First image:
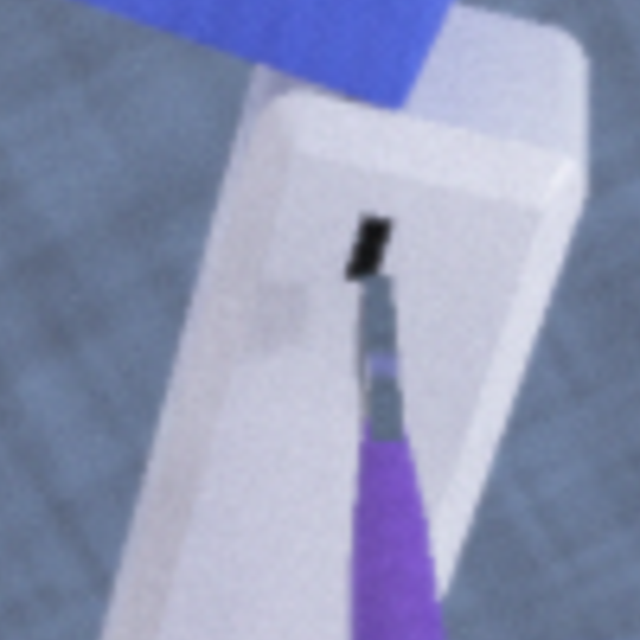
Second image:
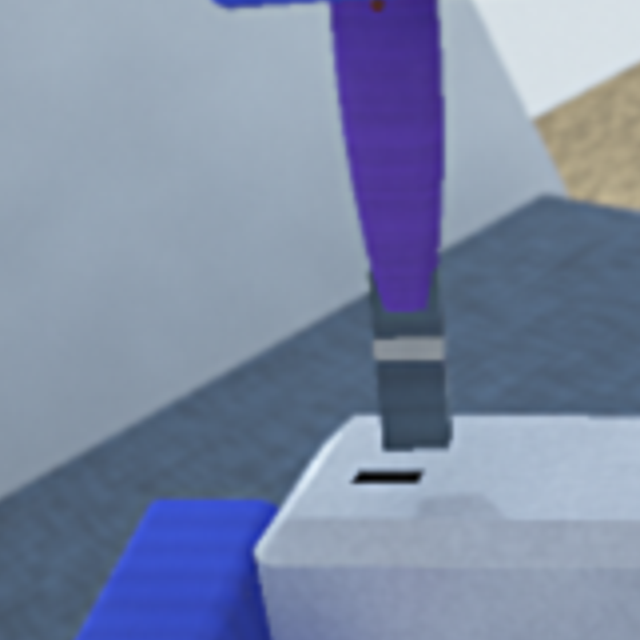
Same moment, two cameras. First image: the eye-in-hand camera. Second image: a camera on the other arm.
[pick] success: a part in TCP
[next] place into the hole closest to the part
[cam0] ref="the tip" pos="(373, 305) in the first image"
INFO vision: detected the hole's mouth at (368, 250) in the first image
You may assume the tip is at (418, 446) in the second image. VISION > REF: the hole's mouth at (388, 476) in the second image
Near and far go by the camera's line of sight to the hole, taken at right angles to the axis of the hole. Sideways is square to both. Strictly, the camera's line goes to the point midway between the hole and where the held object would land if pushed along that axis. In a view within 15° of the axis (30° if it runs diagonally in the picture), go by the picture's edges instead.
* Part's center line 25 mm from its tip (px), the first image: (393, 612)
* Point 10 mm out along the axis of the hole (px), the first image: (359, 355)
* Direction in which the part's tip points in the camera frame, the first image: [-0.12, -0.63, 0.77]
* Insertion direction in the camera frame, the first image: [-0.04, -0.59, 0.81]
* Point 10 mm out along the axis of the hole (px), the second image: (369, 358)
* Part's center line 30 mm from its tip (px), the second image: (388, 55)
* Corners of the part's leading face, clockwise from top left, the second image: (387, 442), (453, 439), (450, 450), (382, 452)
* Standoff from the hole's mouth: 2.1 mm
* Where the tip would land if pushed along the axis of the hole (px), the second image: (422, 470)
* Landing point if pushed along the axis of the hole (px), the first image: (375, 283)
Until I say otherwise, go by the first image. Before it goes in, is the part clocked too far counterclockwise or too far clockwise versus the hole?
counterclockwise
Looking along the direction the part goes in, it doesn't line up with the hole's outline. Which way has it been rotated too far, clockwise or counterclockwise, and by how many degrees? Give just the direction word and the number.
counterclockwise 8
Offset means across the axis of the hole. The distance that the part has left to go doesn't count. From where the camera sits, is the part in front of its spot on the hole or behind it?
behind
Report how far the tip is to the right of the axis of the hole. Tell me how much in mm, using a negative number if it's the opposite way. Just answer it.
+0.5
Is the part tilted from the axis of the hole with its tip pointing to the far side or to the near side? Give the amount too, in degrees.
Near side, 2°
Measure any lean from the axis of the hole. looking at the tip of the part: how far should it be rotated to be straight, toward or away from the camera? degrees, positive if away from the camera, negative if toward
+2°
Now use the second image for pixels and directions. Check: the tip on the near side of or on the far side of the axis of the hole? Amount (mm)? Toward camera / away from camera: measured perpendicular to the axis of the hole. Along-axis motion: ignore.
Far side, 0.1 mm
